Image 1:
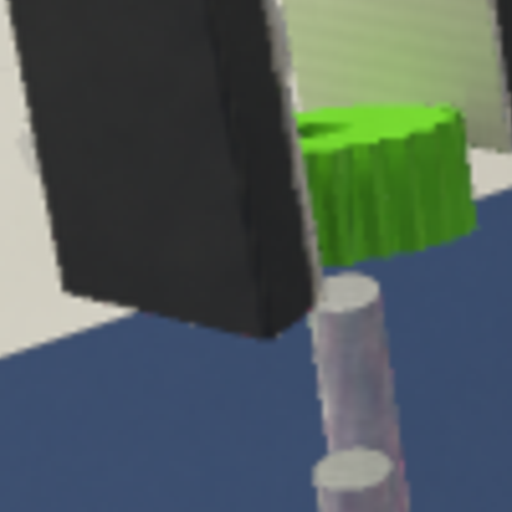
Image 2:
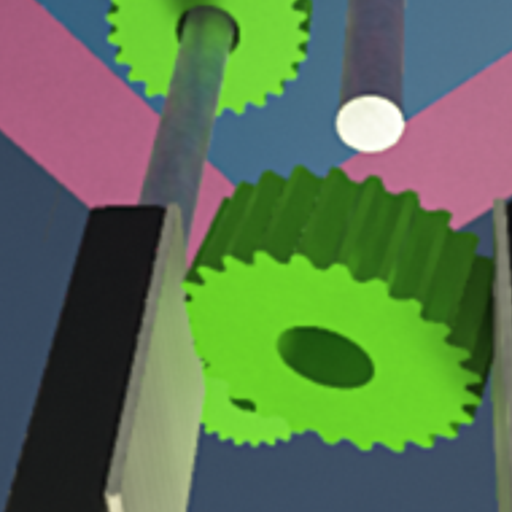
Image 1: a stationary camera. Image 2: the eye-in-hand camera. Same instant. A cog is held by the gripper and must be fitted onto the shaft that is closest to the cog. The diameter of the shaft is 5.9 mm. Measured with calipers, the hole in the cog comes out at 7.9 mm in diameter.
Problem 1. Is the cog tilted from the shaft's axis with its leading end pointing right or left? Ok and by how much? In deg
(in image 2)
15 degrees right
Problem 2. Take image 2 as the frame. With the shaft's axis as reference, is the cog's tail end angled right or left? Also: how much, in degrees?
15 degrees left
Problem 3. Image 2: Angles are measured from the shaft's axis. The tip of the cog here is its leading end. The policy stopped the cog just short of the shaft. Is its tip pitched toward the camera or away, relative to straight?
Its tip is pitched toward the camera.
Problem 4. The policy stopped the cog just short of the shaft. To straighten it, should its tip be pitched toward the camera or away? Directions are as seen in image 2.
Its tip should be pitched away from the camera.
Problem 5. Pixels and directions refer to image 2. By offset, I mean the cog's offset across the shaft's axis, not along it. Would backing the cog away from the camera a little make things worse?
Yes
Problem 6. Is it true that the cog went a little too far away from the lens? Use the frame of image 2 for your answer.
Yes
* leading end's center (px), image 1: [314, 244]
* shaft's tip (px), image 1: [352, 469]
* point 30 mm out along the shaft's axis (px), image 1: [304, 123]
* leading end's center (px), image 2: [358, 270]
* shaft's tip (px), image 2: [369, 124]
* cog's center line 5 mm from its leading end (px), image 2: [339, 320]
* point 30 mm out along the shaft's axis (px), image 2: [357, 354]
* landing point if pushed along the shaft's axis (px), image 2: [366, 132]
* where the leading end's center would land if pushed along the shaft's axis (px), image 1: [345, 464]
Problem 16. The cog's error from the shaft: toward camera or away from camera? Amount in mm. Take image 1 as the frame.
Away from camera, 1 mm.
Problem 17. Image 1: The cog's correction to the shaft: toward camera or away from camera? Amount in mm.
Toward camera, 1 mm.
